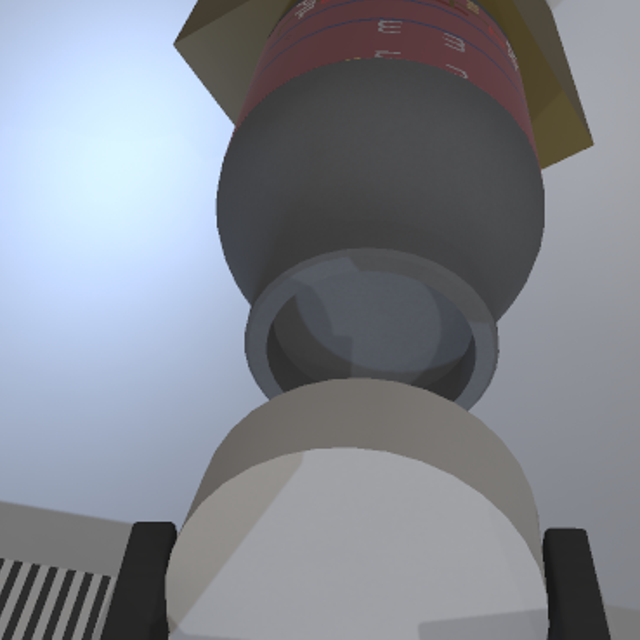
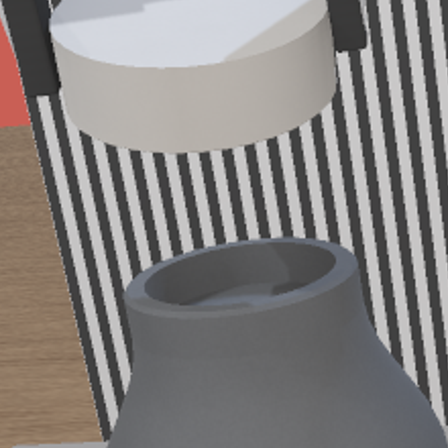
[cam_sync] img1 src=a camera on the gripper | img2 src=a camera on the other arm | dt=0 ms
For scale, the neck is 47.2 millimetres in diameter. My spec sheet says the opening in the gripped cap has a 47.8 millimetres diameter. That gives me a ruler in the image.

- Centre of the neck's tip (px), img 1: x=371, y=354
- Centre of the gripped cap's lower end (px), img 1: x=366, y=529
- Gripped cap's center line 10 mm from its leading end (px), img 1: x=359, y=578
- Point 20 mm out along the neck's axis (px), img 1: x=365, y=439
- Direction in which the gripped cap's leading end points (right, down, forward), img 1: [0.07, -0.27, 0.96]
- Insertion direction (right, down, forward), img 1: [0.02, -0.48, 0.88]
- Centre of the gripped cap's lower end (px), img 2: x=203, y=92
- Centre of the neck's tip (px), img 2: x=240, y=272
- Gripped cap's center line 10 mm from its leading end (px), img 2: x=195, y=43
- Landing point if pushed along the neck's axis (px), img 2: x=235, y=271
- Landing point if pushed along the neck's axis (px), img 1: x=376, y=358
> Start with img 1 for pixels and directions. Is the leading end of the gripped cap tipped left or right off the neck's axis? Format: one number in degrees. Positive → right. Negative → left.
3.5
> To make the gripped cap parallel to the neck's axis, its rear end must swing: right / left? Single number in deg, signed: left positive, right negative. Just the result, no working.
-3.5
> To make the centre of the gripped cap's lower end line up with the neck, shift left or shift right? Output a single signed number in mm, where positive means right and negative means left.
-1
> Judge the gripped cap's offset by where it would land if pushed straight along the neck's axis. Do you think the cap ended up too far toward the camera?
No
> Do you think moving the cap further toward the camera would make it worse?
No
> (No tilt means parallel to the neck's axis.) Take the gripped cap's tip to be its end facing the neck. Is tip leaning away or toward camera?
away
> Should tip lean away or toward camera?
toward
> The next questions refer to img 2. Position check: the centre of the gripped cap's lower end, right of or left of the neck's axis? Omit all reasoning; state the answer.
Left
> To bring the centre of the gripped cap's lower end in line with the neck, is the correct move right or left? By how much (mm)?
1 mm right
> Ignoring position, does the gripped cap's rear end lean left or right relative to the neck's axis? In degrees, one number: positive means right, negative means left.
1.5
